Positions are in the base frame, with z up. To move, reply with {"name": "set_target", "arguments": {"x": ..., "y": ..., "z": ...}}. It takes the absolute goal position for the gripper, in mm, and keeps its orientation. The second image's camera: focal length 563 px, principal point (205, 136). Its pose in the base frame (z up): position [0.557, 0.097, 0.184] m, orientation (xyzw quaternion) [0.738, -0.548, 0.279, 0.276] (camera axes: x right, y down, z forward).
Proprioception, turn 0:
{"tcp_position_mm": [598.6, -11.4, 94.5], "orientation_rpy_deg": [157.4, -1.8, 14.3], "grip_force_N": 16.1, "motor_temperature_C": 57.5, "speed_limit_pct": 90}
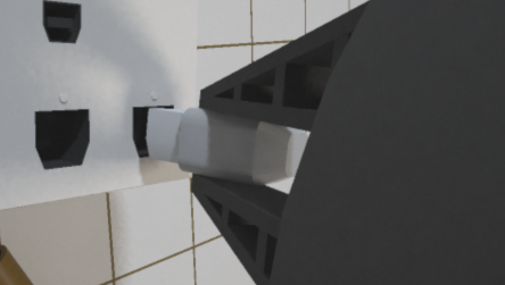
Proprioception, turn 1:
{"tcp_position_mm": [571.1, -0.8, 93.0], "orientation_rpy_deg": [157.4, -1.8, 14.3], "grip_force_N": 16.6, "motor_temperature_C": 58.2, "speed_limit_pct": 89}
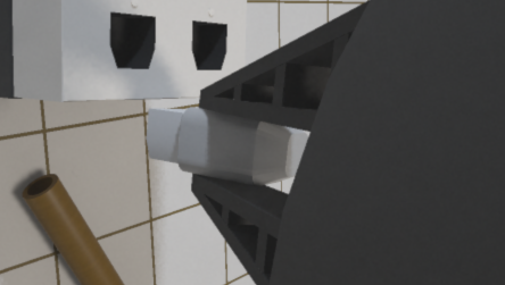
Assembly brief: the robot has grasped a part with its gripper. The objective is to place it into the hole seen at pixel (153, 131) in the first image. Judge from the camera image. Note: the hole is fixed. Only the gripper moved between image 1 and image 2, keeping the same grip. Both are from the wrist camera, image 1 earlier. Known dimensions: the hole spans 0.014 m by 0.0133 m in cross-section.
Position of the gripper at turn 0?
[598.6, -11.4, 94.5]
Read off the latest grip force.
16.6 N
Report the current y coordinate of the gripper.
-0.8
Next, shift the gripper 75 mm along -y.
{"name": "set_target", "arguments": {"x": 571.1, "y": -75.8, "z": 93.0}}
